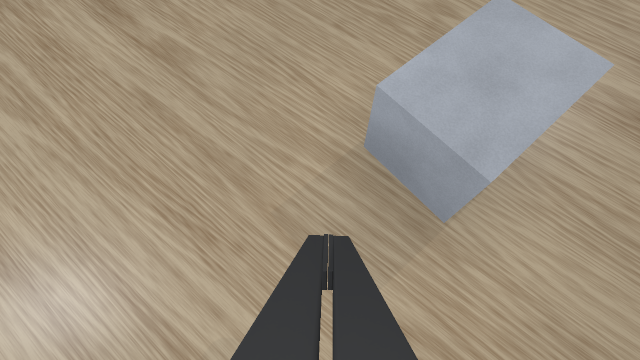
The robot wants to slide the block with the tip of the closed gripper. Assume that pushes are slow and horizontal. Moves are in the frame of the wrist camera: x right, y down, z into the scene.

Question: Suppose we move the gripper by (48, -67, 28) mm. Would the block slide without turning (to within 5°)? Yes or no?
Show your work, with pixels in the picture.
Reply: The push goes from (328, 242) to (435, 79).
In the picture, it goes mostly up.
The center of mass is at (471, 111). Projected to the push's height, it's at (484, 92).
The push's line passes left of the center of mass.
Pushing up, left of the center of mass, turns it clockwise.
Answer: No
